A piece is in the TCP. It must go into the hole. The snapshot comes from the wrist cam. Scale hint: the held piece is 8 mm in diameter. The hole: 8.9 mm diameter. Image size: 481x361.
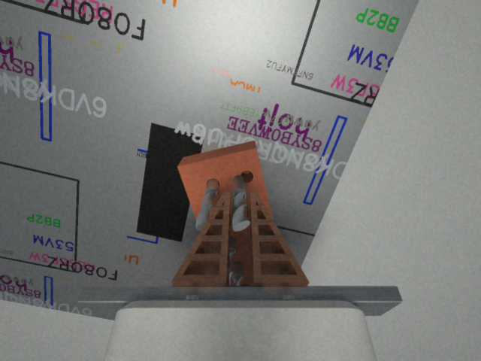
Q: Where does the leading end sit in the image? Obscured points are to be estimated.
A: (238, 180)
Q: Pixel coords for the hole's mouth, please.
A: (246, 176)
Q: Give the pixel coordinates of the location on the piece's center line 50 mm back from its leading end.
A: (240, 207)
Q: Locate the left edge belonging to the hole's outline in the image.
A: (240, 176)
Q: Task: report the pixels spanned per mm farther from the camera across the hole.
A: 1.4
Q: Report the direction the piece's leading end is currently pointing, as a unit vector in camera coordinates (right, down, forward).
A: [-0.02, -0.27, 0.96]
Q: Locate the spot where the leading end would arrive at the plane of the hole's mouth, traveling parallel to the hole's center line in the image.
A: (238, 180)
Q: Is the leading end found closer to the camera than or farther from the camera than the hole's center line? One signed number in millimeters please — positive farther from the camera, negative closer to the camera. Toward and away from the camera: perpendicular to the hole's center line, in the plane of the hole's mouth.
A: 2.3
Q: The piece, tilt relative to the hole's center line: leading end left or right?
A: left
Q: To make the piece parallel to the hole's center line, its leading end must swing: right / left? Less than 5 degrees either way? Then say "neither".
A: neither
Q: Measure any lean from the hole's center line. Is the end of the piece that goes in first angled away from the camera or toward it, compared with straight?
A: away
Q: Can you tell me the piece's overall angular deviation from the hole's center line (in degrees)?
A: 7 degrees
